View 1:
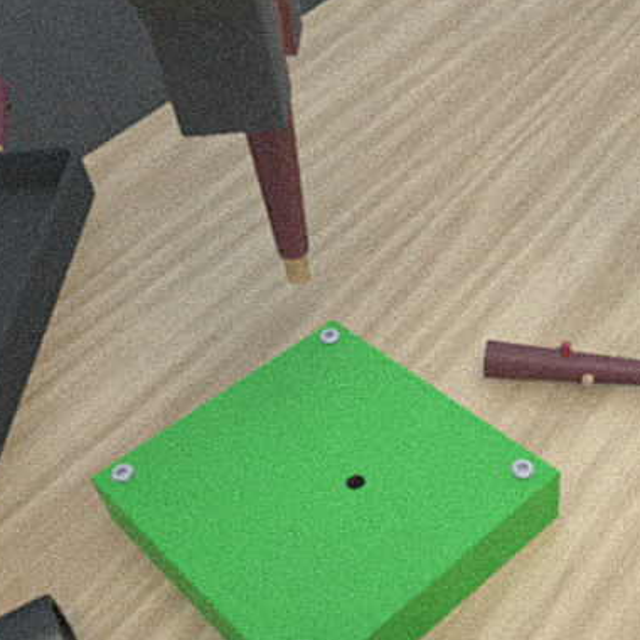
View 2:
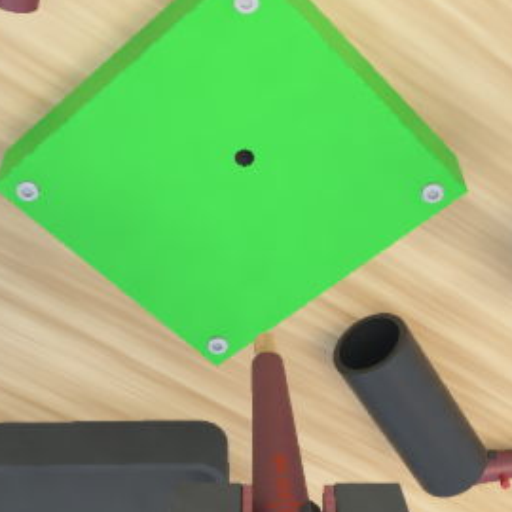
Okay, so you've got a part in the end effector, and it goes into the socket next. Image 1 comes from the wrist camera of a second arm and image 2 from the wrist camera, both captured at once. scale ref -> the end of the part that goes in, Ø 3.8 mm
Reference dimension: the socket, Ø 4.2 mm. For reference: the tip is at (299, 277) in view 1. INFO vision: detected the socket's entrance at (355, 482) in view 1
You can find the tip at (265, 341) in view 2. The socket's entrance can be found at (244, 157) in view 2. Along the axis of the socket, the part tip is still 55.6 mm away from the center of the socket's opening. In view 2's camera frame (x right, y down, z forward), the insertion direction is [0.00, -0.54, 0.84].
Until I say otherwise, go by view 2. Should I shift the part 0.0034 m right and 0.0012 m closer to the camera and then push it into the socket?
No. That move goes the wrong way. Swing the part's rear end 3° left and 2° farther from the camera, pivoting on its tip. Shift the part 0.0034 m left and 0.0012 m closer to the camera. Then guide it straight in.

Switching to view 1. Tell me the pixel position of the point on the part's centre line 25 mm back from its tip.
(271, 138)

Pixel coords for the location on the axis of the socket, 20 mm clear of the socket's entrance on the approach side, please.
(340, 415)

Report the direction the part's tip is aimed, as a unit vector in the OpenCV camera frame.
[0.05, 0.64, 0.77]

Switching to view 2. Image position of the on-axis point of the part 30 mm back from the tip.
(278, 482)

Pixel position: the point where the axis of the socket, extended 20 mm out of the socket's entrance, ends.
(244, 211)

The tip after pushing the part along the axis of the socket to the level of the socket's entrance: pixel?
(261, 162)

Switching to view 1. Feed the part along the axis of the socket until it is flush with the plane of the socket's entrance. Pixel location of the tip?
(349, 495)
